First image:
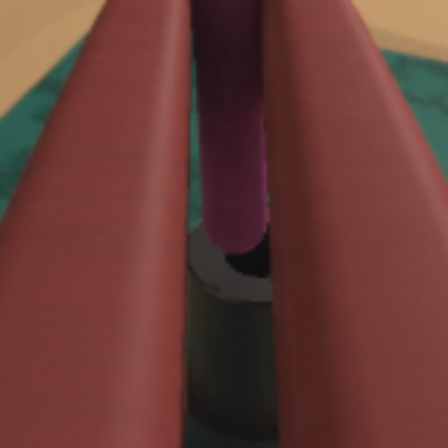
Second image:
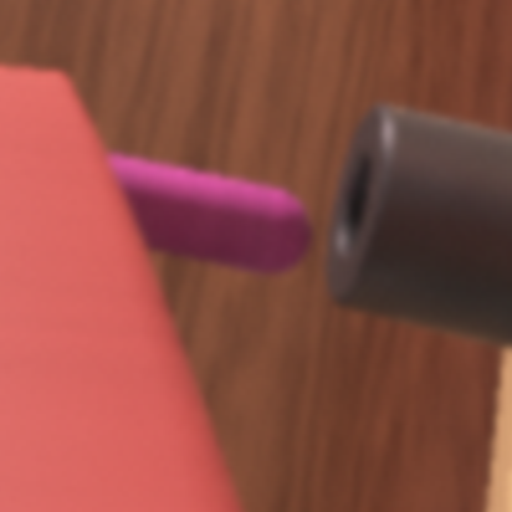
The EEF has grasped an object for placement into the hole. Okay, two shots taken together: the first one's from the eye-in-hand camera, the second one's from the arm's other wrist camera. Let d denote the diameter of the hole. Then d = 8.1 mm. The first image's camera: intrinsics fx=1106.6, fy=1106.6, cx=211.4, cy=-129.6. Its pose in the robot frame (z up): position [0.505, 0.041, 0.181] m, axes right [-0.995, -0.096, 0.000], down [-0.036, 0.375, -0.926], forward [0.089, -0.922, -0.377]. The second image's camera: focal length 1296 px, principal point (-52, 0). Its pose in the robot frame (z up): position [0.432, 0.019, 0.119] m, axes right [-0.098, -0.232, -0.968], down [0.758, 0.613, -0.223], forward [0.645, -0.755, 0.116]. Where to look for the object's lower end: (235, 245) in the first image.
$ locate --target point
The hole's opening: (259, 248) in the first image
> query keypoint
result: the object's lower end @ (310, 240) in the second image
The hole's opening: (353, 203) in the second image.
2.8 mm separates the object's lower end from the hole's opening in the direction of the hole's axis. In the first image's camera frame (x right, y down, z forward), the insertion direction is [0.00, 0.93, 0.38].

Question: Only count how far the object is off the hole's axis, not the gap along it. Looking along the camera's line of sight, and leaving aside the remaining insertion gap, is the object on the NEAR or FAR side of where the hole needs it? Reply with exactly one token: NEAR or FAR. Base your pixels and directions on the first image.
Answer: NEAR

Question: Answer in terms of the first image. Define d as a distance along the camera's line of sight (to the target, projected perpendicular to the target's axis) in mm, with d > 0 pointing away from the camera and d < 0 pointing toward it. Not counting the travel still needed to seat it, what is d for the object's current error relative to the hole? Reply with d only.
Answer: -2.8

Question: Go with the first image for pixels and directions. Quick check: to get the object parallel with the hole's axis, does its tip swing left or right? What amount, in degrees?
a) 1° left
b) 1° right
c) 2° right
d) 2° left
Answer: d

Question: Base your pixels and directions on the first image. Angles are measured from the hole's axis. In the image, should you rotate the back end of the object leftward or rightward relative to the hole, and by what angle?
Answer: Rightward, 2°

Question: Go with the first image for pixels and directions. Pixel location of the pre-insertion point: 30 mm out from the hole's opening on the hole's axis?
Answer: (264, 11)

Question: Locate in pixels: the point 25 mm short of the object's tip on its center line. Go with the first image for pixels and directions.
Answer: (228, 44)

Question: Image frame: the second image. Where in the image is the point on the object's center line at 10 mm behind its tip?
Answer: (186, 214)

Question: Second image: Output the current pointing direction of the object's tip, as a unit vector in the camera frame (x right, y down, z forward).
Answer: [0.97, 0.19, -0.14]

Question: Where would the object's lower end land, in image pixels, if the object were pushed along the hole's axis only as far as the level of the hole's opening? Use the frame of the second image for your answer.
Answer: (345, 249)

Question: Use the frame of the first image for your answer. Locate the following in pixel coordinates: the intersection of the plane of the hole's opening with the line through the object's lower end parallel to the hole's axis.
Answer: (235, 265)
